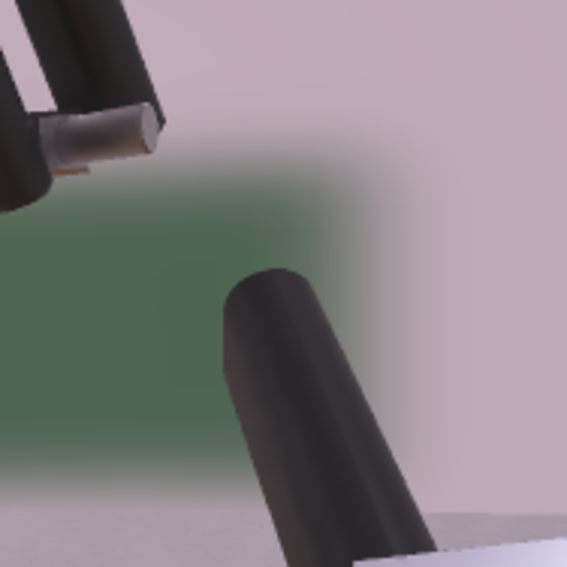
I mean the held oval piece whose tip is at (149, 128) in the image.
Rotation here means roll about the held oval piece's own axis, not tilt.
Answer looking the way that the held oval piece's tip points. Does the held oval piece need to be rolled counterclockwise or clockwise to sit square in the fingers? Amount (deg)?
Clockwise, 19.1°

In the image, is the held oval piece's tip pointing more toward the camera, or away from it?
Toward

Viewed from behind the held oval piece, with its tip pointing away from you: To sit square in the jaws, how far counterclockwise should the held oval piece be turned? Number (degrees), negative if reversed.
-19.1

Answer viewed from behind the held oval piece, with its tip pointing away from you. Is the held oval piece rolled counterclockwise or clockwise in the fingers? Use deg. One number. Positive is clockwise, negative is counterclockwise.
-19.1
